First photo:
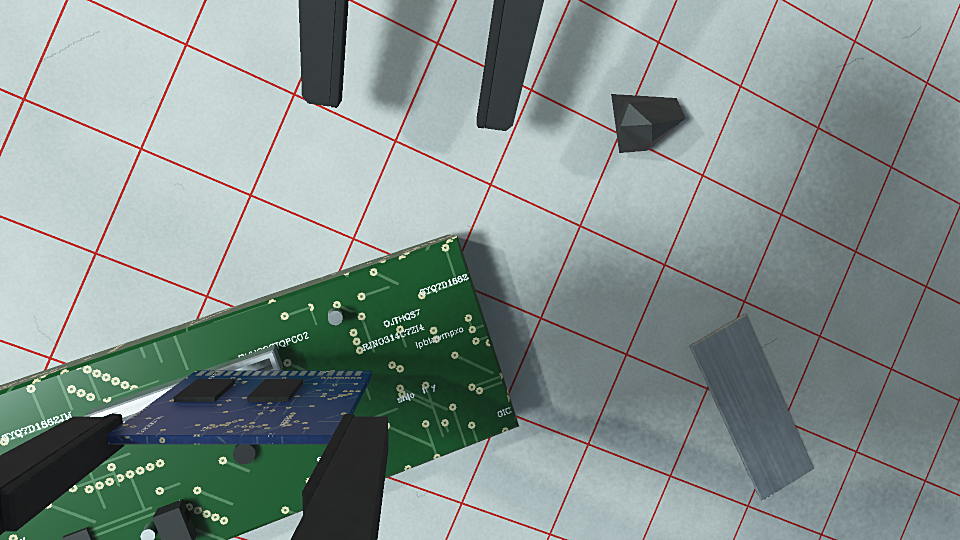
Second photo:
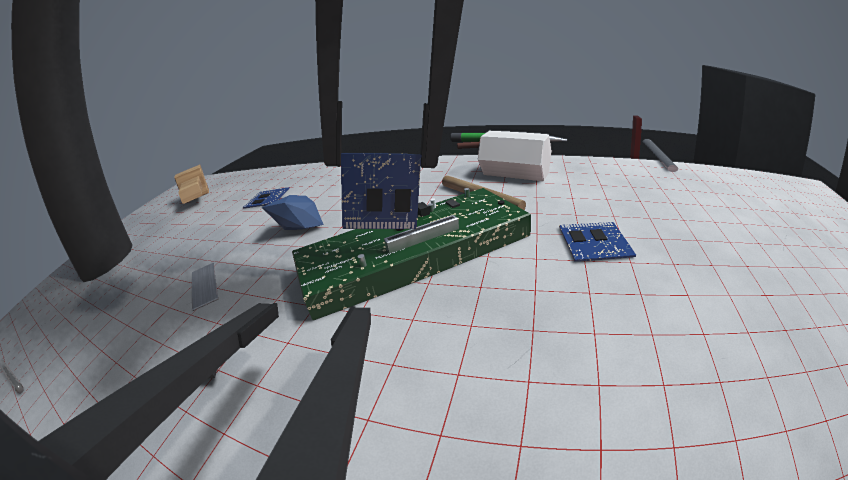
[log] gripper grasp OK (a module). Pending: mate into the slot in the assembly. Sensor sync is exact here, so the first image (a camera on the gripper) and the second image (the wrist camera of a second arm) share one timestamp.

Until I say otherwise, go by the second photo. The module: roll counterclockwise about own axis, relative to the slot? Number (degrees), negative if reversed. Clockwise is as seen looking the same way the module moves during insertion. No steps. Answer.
-18
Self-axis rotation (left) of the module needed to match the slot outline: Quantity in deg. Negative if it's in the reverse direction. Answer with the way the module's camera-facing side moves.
-18
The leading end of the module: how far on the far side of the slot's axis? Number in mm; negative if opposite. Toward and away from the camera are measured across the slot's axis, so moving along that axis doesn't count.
-5
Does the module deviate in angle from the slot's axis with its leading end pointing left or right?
Left
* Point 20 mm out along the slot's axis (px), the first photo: x=165, y=418
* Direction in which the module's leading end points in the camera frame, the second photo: [-0.07, 0.90, 0.43]
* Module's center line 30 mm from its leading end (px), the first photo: x=239, y=420
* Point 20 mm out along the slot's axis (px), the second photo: x=416, y=193
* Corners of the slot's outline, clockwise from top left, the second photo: x=386, y=238, x=452, y=216, x=454, y=217, x=388, y=240
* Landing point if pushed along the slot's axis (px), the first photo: x=285, y=367
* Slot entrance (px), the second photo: x=421, y=227
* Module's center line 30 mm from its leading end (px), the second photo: x=380, y=172
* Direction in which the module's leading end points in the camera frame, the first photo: [0.00, -0.14, 0.99]
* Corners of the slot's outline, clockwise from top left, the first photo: x=91, y=420, x=269, y=357, x=273, y=368, x=96, y=431
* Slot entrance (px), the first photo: x=184, y=394
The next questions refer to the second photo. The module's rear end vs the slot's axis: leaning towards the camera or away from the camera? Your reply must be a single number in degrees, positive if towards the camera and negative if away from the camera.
-4
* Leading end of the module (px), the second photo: x=379, y=228
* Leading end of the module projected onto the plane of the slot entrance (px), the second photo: x=381, y=239
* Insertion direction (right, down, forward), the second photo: [0.13, 0.85, 0.51]
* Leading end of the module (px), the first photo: x=283, y=373
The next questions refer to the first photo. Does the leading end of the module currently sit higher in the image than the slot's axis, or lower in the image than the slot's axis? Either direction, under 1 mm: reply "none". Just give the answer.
Higher
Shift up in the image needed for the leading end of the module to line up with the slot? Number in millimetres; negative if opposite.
-5
